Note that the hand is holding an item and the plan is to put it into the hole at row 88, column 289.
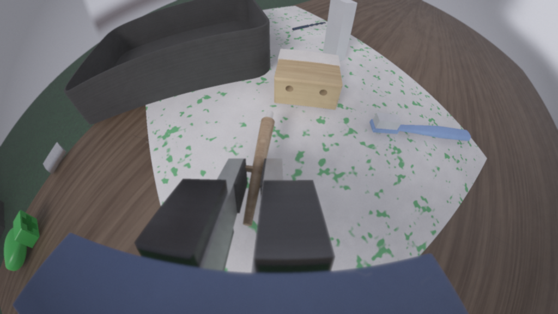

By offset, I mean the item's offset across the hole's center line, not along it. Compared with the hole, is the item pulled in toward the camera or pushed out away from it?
Pulled in
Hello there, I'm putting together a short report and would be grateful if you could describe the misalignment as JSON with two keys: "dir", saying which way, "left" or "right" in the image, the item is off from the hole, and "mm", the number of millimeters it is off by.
{"dir": "left", "mm": 11}
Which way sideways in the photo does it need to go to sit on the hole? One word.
right
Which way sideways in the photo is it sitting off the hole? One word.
left
